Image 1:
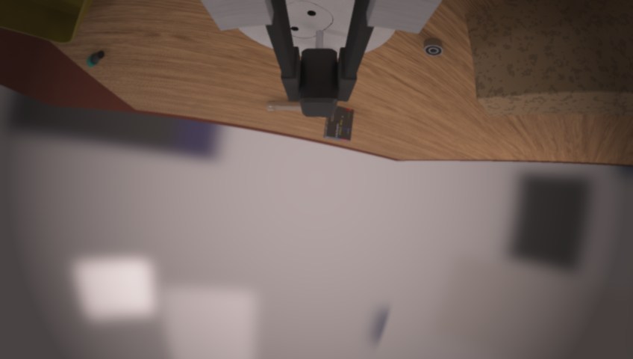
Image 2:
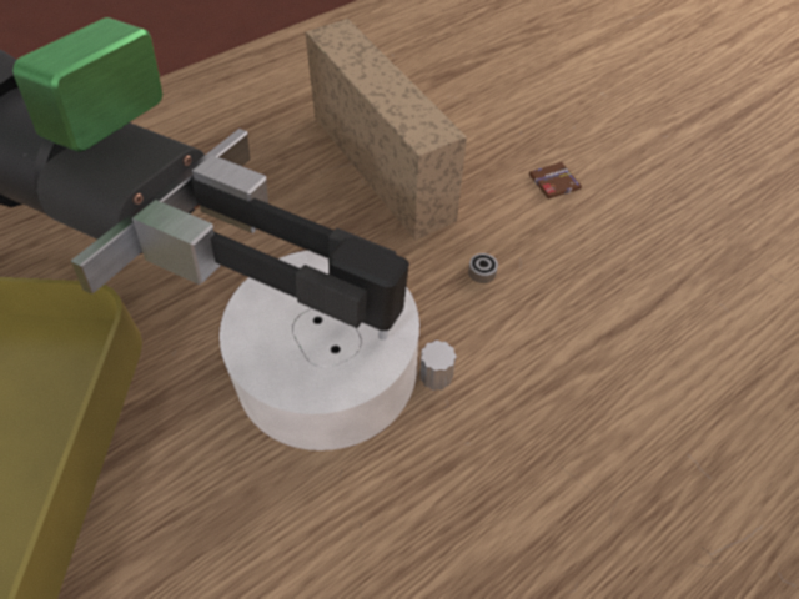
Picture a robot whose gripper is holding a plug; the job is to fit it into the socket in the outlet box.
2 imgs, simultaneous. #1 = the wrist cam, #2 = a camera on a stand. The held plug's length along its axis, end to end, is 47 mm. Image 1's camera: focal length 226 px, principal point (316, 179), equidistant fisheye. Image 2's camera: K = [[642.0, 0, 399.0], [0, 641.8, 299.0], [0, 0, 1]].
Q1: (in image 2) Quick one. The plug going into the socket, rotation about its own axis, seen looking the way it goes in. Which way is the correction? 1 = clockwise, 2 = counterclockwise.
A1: 1

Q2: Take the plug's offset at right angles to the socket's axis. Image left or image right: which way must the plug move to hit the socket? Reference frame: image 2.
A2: Image left

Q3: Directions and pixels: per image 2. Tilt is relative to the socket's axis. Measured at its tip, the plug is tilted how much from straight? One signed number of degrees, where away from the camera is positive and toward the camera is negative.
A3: -5°

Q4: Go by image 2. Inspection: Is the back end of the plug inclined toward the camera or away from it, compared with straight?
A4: The back end is inclined 5° away from the camera.

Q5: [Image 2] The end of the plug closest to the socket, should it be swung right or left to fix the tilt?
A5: It should be swung right.
